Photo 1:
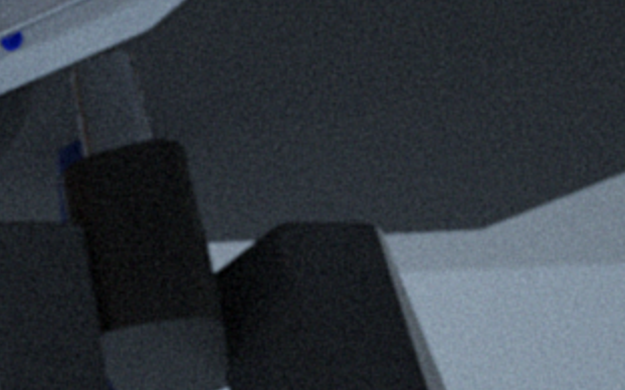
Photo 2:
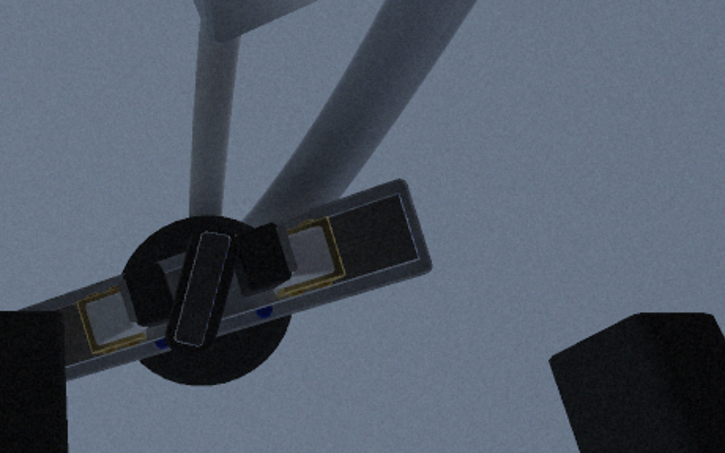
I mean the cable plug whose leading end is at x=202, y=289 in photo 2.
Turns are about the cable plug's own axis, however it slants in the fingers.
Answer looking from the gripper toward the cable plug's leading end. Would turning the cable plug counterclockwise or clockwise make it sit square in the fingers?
clockwise
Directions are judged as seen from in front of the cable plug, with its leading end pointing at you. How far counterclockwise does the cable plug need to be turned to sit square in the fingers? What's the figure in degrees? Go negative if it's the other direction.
31
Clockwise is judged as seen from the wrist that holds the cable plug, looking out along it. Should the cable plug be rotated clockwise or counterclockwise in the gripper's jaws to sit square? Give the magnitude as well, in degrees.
clockwise, 31°
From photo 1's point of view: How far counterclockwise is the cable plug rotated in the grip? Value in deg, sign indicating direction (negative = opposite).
31
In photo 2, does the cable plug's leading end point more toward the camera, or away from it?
toward
